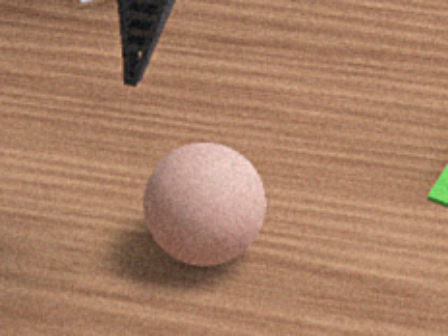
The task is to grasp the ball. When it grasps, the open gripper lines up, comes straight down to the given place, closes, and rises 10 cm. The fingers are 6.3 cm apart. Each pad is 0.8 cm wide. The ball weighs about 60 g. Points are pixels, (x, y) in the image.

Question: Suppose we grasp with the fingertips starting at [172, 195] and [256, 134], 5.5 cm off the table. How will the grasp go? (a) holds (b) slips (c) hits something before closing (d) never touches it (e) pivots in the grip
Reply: b
